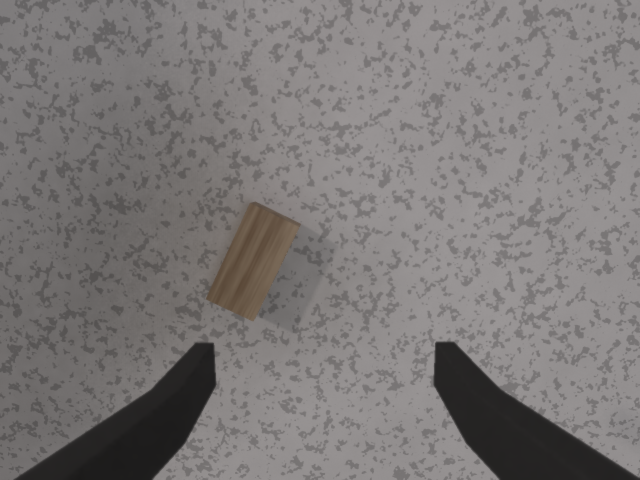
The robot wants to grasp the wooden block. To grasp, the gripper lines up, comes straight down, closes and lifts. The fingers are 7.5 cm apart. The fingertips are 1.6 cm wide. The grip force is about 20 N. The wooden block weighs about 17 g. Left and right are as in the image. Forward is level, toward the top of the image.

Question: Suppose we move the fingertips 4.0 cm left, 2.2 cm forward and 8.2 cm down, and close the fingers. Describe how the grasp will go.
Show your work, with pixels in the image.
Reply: Open fingertips: [185, 256] and [320, 255]
Their height above the table: 1.2 cm
Way in: clear.
The fingers overlap it by 0.5 cm from their tips.
Width at the pads: 3.8 cm
Once gripped, the pads press on it head-on.
Weight: about 17 g
Center of mass: [254, 260], 0.4 cm horizontally from the middle of where it's gripped
The pads can hold that.
Answer: It's held firmly, and lifts cleanly.
